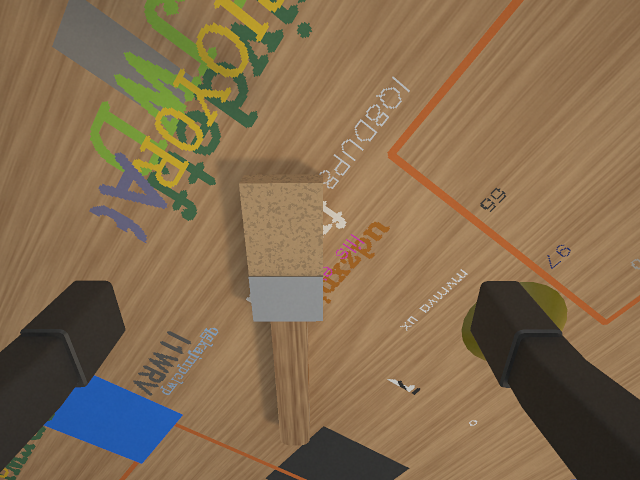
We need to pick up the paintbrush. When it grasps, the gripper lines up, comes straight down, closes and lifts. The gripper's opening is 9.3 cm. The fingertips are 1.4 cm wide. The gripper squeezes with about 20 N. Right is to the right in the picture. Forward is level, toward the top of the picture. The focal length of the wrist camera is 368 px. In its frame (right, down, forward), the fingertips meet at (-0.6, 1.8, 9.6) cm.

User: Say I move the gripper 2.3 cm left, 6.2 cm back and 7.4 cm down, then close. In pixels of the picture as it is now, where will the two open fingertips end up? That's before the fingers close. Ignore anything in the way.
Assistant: (173, 315) and (353, 315)

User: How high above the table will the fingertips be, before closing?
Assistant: 0.6 cm

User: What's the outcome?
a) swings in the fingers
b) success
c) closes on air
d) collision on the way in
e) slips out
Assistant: b

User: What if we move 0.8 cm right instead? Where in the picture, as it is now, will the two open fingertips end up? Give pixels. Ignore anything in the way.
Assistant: (152, 306) and (506, 307)

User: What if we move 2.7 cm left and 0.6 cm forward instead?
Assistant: (6, 286) and (372, 287)

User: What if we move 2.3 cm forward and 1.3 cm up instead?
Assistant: (60, 255) and (520, 255)
